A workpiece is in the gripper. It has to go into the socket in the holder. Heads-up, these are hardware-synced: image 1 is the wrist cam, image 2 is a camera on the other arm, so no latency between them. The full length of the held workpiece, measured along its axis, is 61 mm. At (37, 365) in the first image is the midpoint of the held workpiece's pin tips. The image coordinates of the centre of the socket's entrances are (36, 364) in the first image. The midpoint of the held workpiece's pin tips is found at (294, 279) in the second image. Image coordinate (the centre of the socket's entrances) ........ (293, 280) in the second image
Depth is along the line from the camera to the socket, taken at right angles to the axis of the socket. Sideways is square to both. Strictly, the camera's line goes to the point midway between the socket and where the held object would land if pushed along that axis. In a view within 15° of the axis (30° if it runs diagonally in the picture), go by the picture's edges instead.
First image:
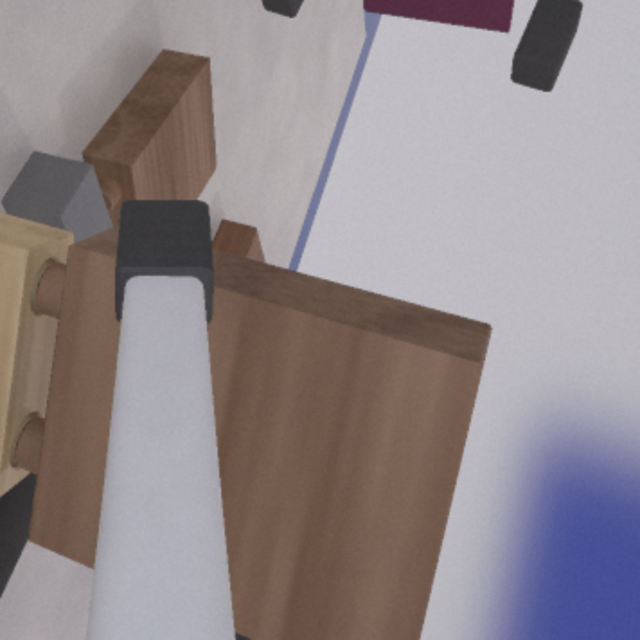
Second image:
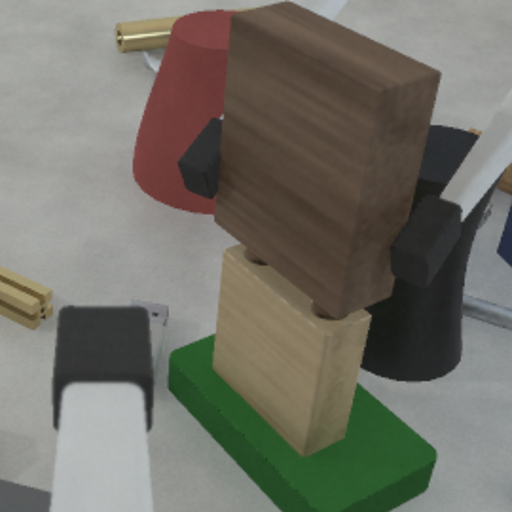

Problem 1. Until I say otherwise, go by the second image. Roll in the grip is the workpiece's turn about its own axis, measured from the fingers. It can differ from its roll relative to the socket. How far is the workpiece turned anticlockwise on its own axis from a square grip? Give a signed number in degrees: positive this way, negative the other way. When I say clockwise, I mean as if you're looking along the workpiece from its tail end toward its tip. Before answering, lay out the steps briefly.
Across its tip, its midline runs from (281, 284) to (306, 275)
Square in the fingers, that would run from (285, 287) to (302, 272)
So it's rolled about 19° clockwise
=> -19
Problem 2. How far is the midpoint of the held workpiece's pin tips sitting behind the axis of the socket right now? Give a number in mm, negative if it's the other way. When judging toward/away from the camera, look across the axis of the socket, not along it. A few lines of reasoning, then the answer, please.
The second image: tip at (294, 279), socket at (293, 280)
The first image: tip at (37, 365), socket at (36, 364)
Let g be the gap along the axis, d the offset away from the second image's camera, and s the offset to the right in the second image
s ≈ 0.0 mm
In the second image it looks 0.2 mm out along the axis: 0.81 g + 0.59 d = 0.2
In the first image it looks 0.0 mm across the axis (down is positive): 0.95 d - 0.3 s = 0.0
Solving: g = 0.2 mm, d = 0.0 mm
=> 0.0
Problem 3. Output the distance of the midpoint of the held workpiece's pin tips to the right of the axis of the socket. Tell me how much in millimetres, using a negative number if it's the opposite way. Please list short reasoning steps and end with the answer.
Tip at (294, 279), socket at (293, 280)
Gap along the axis ≈ 0.2 mm
Pushed straight in, it lands at (293, 280)
Its miss has a component of 0.0 px to the right
Scale that way ≈ 4.22 px/mm
Offset = 0.0 / 4.22 = 0.0 mm
=> 0.0
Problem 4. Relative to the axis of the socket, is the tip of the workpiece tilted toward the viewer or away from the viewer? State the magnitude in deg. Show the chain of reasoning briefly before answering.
If it were straight, the workpiece would be seen about 54° from end-on
It's seen about 54° from end-on
Its tail end leans 54 - 54 = 0°
=> 0°
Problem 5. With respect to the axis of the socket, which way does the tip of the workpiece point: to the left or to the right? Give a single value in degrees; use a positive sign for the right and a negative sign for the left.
0
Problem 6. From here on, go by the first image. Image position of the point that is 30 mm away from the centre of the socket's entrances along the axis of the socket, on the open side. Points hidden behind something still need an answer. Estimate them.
(219, 428)
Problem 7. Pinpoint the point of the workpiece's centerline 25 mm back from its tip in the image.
(188, 418)
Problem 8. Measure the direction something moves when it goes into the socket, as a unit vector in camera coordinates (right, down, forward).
[-0.90, -0.21, 0.38]
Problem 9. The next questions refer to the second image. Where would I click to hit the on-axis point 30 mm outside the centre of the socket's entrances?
(310, 173)
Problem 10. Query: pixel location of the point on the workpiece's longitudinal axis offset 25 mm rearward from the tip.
(307, 191)
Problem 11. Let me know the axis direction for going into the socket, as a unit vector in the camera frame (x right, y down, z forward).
[0.00, 0.81, 0.59]
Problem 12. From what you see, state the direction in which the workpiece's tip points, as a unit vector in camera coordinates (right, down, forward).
[0.01, 0.81, 0.59]
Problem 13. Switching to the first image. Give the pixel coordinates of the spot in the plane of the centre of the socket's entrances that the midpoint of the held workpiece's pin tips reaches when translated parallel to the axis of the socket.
(36, 364)
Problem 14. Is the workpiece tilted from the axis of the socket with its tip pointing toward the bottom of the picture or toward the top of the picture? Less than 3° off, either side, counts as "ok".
ok
